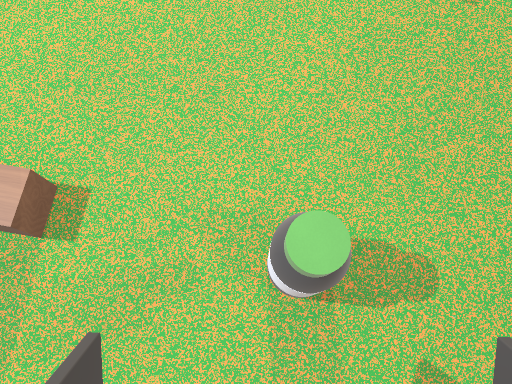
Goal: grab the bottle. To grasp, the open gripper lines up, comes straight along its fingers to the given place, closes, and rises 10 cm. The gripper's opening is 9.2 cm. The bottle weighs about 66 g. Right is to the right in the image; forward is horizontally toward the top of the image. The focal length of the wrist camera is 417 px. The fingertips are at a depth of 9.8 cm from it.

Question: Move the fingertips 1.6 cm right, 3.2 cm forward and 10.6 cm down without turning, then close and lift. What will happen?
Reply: It's held firmly, and lifts cleanly.

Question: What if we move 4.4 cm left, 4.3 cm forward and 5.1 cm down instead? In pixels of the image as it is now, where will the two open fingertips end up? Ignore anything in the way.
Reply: (48, 231) and (287, 234)

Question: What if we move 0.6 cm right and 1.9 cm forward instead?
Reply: (135, 286) and (505, 291)

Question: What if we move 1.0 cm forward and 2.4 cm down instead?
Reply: (134, 321) and (443, 324)
